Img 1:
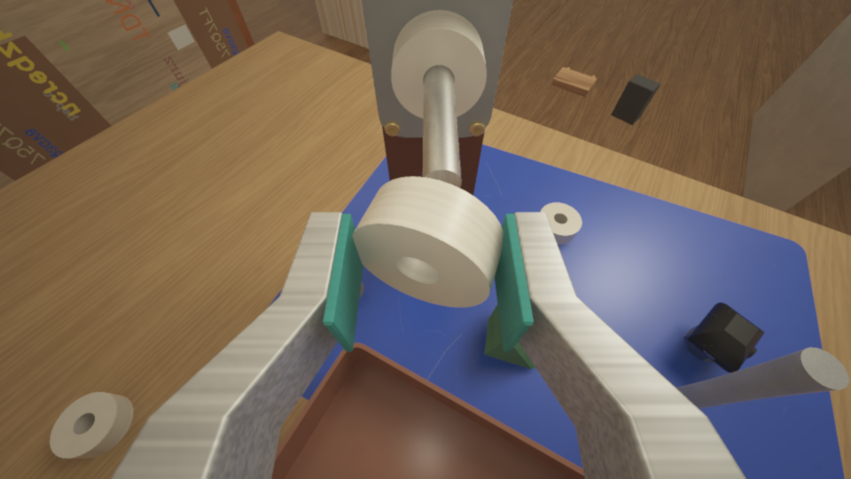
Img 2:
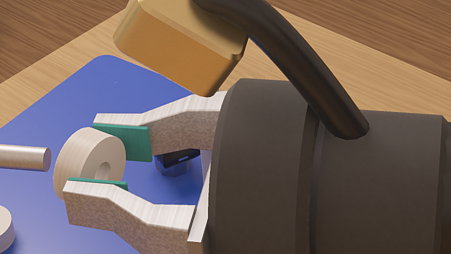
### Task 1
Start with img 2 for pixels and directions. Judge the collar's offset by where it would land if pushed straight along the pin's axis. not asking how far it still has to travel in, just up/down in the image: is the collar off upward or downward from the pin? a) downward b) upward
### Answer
a
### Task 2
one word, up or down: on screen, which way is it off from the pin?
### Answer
down
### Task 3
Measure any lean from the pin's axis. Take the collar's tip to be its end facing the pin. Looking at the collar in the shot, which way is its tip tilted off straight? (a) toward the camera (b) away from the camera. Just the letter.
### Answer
b
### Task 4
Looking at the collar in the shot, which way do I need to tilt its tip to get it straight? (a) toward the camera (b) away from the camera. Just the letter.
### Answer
a
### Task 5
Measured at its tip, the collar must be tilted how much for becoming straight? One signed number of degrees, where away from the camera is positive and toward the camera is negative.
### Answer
-15°
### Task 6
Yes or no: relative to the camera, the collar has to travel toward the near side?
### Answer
No
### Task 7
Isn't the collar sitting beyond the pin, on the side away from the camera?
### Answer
No
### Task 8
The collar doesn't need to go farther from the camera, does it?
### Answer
Yes, it does.
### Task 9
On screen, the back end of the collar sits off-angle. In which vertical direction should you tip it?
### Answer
Up
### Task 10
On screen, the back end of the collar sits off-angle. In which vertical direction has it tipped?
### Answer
Down
